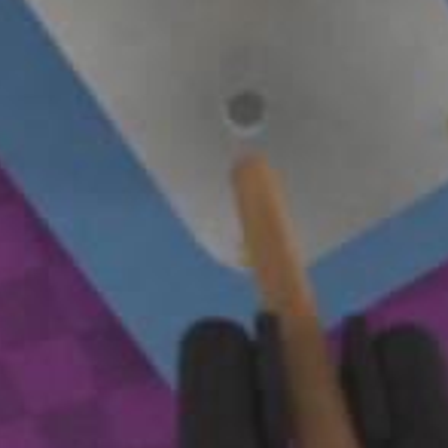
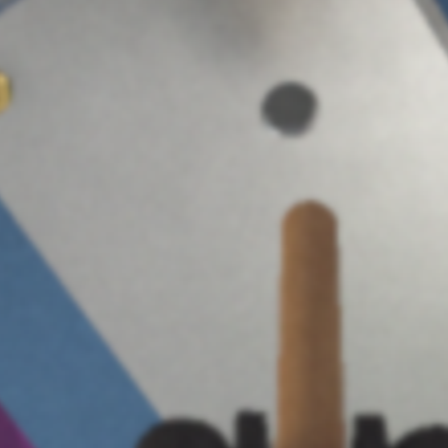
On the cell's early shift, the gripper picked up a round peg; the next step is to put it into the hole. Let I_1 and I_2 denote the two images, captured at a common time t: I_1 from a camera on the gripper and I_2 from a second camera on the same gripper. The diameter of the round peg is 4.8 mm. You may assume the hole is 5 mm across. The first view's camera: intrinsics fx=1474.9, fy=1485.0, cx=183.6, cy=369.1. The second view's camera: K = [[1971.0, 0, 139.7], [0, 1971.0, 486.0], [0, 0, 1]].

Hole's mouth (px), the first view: [246, 112]
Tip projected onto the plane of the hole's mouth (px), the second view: [297, 123]
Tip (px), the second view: [309, 226]
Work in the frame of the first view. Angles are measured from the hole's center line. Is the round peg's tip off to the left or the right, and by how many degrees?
The left, 3°
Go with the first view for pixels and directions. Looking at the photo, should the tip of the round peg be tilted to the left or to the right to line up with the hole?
To the right.
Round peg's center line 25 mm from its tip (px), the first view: [275, 264]
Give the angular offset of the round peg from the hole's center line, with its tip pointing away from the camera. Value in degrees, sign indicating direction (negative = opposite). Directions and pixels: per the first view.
1
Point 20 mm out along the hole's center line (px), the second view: [298, 189]
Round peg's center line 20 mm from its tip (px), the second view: [310, 336]
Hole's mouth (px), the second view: [290, 110]
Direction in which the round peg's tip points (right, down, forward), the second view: [0.07, -0.52, 0.85]
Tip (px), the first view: [251, 175]
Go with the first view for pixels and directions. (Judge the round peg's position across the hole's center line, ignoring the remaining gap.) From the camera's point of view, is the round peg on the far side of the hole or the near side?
The near side
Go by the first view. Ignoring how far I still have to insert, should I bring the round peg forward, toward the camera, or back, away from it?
I should bring it back.
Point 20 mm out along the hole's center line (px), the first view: [255, 169]
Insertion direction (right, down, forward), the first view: [-0.01, -0.48, 0.88]
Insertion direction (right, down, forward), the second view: [0.03, -0.50, 0.86]
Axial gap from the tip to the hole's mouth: 25.0 mm
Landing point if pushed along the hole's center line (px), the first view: [240, 102]
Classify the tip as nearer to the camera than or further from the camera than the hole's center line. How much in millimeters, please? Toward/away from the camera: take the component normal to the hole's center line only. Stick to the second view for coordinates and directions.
Further, 1.4 mm
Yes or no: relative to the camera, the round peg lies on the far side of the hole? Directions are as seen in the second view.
Yes
